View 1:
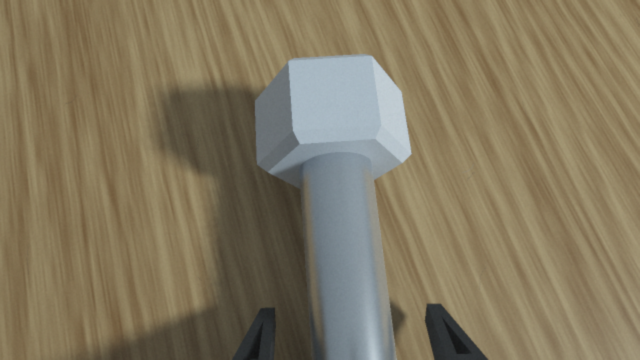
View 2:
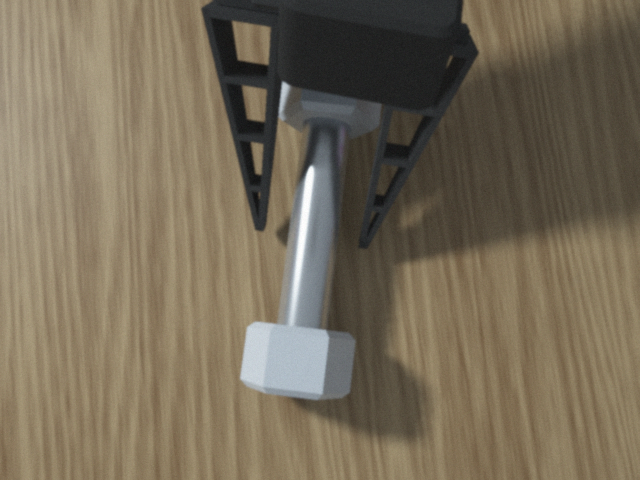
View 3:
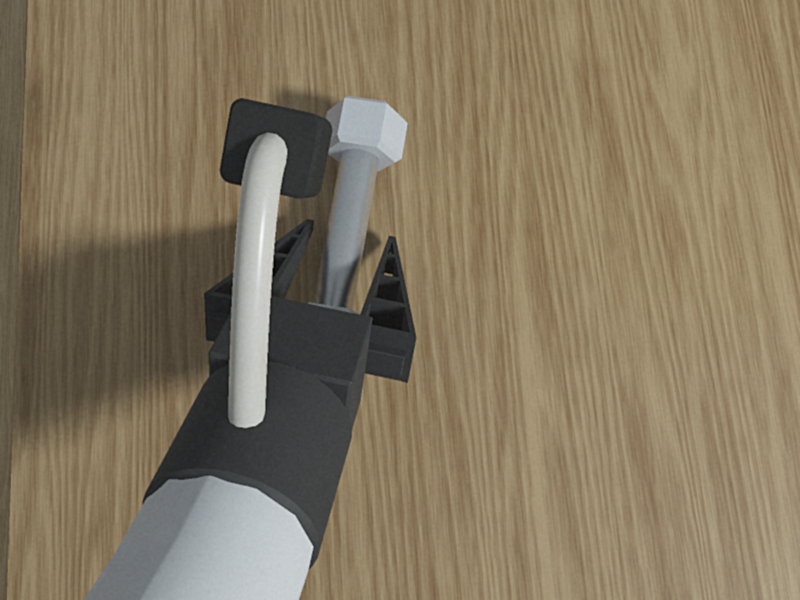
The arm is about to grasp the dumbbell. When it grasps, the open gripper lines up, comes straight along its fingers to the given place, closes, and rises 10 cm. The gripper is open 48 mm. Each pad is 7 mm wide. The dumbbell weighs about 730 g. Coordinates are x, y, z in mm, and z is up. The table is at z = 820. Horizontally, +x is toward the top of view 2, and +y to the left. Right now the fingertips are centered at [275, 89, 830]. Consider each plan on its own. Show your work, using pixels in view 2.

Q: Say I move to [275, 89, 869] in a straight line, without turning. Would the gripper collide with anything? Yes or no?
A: Path of the gripper's tip: [311, 236] to [310, 222]
Height above the table: 10 mm to 49 mm
Nothing is in the way.
Answer: No

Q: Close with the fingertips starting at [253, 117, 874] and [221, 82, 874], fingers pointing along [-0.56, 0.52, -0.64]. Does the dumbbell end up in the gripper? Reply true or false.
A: Open fingertips: [244, 270] and [326, 348]
Their height above the table: 54 mm
Way in: clear.
Between the pads: nothing. They close 11 mm short of it.
Answer: false

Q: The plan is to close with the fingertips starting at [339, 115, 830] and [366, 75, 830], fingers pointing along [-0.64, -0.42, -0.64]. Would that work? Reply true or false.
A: Open fingertips: [260, 114] and [337, 66]
Their height above the table: 10 mm
Way in: clear.
The fingers overlap it by 15 mm from their tips.
They meet a corner or a slope.
That's too steep for friction to hold.
Answer: false

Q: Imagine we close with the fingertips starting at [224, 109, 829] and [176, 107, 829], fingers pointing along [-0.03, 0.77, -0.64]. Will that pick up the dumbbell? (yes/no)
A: Open fingertips: [271, 338] and [273, 438]
Their height above the table: 9 mm
Way in: a finger hits the dumbbell at [332, 336].
Answer: no

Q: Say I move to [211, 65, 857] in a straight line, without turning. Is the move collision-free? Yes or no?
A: Path of the gripper's tip: [311, 236] to [364, 369]
Height above the table: 10 mm to 37 mm
After 31 mm, a finger hits the dumbbell at [285, 263].
Answer: No

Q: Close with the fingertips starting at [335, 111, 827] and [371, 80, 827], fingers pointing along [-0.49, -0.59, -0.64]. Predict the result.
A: Open fingertips: [270, 125] and [329, 59]
Their height above the table: 7 mm
Way in: clear.
The fingers overlap it by 12 mm from their tips.
They meet a corner or a slope.
That's too steep for friction to hold.
Answer: It slips out as the fingers close.

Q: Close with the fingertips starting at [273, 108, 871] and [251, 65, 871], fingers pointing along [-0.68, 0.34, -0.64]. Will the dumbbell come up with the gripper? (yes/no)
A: Open fingertips: [265, 227] and [364, 276]
Their height above the table: 51 mm
Way in: clear.
Between the pads: nothing. They close 18 mm to the side of it.
Answer: no
